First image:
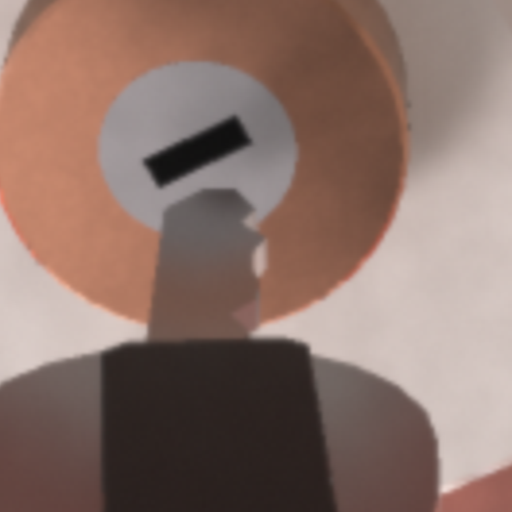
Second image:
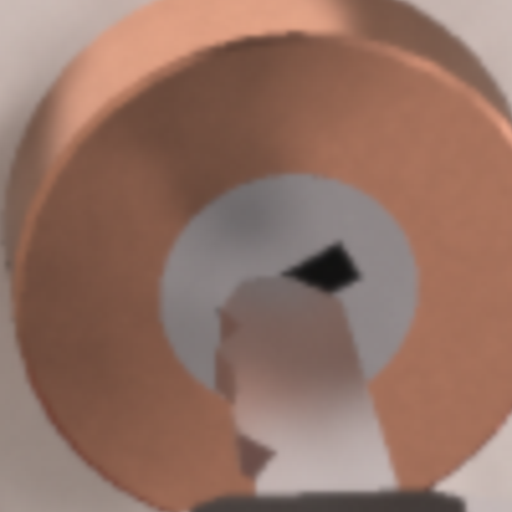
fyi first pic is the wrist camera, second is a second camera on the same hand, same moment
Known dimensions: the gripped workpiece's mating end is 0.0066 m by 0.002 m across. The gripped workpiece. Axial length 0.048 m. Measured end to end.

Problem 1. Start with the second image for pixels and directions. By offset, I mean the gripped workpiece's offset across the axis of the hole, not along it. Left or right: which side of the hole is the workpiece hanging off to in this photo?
left

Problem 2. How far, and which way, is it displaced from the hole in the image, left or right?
1 mm left

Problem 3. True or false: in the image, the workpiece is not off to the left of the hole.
False

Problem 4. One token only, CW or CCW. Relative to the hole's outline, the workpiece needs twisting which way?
CCW

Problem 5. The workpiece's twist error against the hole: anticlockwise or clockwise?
The twist error is clockwise.

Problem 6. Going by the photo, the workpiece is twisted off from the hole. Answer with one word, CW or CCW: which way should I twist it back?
CCW

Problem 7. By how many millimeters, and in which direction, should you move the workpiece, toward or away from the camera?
2 mm away from the camera

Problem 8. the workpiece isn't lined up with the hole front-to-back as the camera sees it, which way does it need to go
back, away from the camera

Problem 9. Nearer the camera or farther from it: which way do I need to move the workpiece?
Farther from it.
